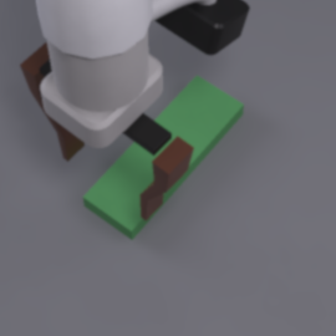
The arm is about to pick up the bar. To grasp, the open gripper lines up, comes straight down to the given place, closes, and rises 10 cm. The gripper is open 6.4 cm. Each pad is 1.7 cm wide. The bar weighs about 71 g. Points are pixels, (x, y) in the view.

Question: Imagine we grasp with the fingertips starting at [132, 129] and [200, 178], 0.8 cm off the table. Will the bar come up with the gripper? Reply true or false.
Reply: true
